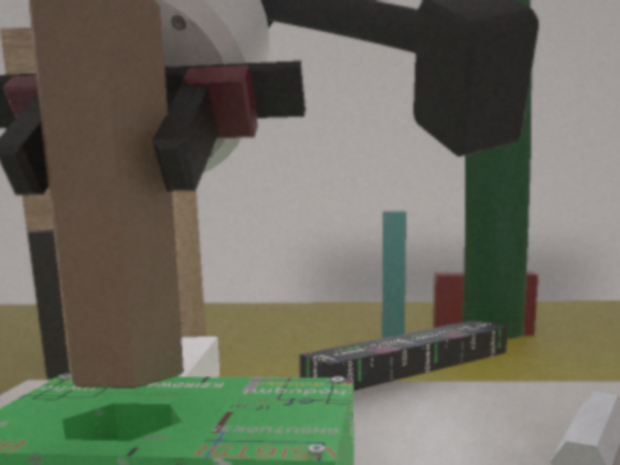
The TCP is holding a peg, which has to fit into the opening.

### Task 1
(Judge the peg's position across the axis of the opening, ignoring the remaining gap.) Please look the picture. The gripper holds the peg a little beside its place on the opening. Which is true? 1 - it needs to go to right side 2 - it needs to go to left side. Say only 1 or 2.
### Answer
2
